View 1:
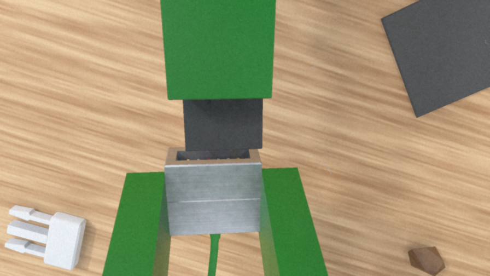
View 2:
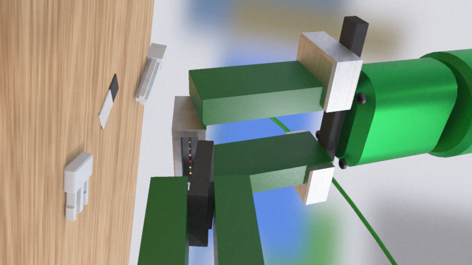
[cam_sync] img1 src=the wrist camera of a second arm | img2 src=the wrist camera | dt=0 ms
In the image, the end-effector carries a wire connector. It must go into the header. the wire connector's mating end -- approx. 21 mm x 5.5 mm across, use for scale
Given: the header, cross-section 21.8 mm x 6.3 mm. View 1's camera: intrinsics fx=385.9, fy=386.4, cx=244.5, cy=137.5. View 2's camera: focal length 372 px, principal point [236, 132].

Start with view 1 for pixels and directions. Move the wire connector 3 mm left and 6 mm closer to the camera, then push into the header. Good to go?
No. That move goes the wrong way. Swing the wire connector's rear end 6 degrees closer to the camera, pivoting on its leading end. Shift the wire connector 3 mm left and 6 mm farther from the camera. Then slide it straight in.
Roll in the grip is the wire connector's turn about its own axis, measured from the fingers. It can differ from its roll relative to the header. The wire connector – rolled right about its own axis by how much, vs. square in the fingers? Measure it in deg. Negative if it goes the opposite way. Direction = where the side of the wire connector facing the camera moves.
0
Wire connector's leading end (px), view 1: [223, 147]
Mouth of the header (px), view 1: [213, 154]
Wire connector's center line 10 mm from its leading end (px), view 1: [223, 112]
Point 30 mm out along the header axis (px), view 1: [210, 54]
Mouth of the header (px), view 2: [189, 160]
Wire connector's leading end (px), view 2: [205, 163]
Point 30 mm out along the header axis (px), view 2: [188, 222]
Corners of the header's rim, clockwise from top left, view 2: [180, 137], [198, 137], [198, 182], [182, 182]
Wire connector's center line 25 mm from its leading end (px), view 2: [198, 216]
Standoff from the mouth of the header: 5 mm
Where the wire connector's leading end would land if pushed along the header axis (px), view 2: [205, 154]
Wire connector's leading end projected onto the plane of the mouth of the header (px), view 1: [224, 163]
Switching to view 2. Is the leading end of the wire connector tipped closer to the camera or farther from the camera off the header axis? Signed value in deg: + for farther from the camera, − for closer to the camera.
0
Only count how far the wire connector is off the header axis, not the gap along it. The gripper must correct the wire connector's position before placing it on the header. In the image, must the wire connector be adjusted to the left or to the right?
To the left
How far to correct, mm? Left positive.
6 mm
